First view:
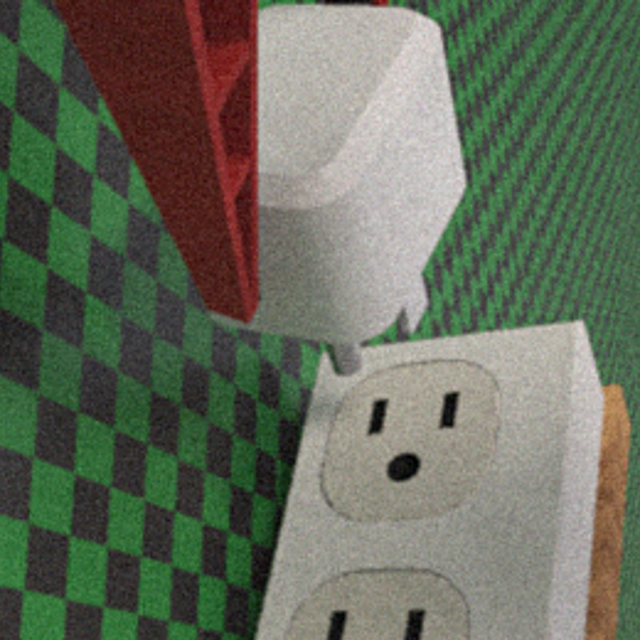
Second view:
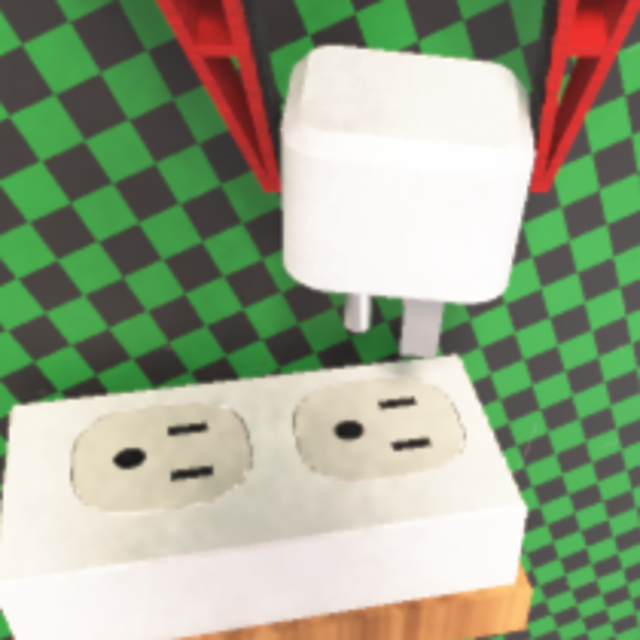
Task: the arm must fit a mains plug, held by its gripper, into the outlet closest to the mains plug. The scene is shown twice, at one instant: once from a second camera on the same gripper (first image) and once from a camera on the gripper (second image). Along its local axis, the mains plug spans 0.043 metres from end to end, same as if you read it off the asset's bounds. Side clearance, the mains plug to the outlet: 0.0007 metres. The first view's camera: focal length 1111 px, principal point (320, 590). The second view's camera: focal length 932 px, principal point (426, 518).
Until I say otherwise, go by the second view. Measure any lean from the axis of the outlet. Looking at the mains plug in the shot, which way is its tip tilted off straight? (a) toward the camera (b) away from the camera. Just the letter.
b
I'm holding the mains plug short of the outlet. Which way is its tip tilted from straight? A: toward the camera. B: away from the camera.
B
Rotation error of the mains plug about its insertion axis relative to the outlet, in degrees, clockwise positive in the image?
+14
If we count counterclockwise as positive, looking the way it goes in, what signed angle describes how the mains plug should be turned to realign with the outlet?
14°
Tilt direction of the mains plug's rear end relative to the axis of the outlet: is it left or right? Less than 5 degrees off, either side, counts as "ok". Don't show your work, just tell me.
ok
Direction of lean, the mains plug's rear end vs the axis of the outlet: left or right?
Right
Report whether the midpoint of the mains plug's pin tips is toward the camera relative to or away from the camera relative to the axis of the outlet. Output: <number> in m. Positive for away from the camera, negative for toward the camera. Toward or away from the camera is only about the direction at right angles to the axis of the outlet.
+0.0005
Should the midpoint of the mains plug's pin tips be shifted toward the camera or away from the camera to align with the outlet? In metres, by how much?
0.0005 m toward
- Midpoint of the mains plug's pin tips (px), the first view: (364, 338)
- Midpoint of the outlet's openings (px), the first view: (408, 438)
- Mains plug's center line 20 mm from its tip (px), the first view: (333, 235)
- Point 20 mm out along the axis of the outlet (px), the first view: (368, 360)
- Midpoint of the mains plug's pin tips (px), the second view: (389, 327)
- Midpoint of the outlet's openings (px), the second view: (378, 426)
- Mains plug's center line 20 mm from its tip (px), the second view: (398, 232)
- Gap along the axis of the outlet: 0.0226 m
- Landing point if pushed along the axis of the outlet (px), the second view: (389, 424)
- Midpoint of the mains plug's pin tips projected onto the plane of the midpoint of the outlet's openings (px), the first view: (410, 428)
